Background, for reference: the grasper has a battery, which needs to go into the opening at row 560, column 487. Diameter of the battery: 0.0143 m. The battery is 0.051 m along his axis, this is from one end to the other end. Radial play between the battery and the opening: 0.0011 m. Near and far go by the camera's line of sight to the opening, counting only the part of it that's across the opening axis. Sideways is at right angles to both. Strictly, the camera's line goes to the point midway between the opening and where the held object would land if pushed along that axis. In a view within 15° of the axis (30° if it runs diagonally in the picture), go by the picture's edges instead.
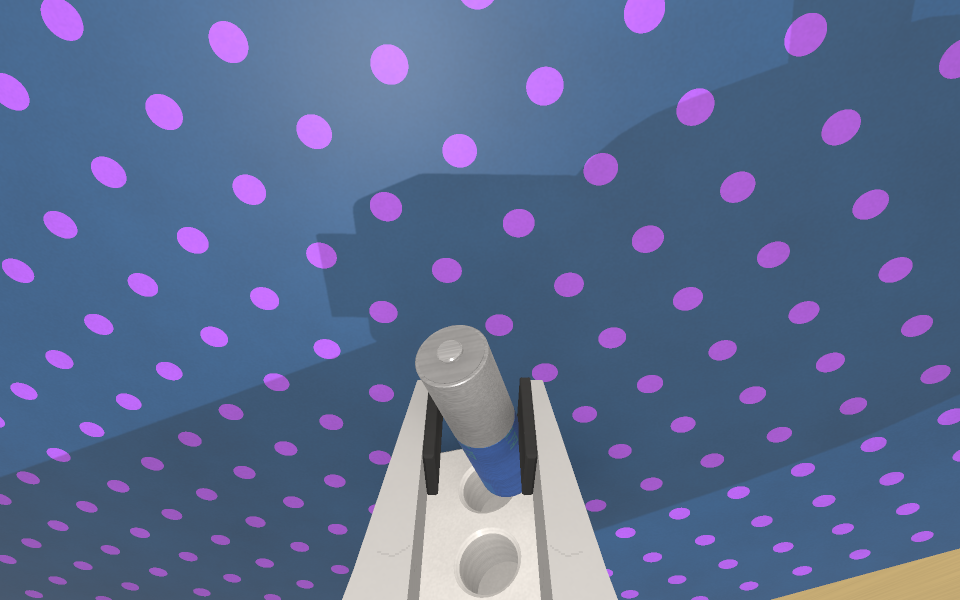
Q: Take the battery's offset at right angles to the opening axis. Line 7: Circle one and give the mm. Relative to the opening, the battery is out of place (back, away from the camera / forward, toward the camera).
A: Back, away from the camera, 3 mm
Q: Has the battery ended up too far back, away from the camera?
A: Yes
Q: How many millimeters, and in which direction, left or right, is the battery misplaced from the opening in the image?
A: 16 mm, right
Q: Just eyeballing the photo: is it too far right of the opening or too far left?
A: It's too far right.
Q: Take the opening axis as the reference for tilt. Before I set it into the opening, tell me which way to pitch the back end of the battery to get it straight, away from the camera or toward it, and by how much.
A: Away from the camera by 11°
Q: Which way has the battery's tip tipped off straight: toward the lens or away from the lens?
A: Away from the lens, by 11°.
